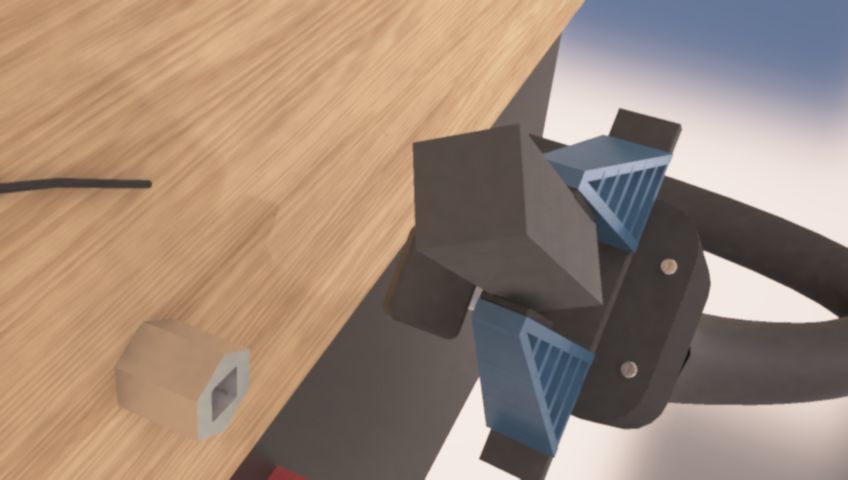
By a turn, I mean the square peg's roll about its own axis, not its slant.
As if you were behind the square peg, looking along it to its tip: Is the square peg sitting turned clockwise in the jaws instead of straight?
Yes
